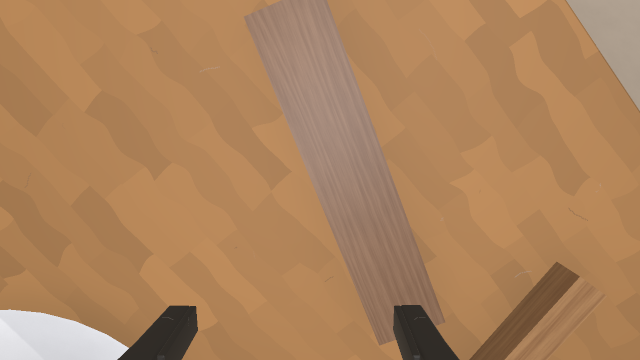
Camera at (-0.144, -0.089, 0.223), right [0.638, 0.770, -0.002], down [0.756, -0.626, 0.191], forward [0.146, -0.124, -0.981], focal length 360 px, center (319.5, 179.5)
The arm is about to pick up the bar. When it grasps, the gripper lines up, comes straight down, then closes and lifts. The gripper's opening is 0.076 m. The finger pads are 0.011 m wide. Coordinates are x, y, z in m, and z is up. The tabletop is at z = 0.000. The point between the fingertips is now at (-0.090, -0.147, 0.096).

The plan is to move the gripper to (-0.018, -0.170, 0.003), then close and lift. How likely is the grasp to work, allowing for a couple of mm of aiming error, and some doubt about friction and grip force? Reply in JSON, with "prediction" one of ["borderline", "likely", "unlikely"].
{"prediction": "unlikely"}

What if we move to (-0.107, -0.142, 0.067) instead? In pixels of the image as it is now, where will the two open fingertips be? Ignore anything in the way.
(201, 249) and (366, 249)
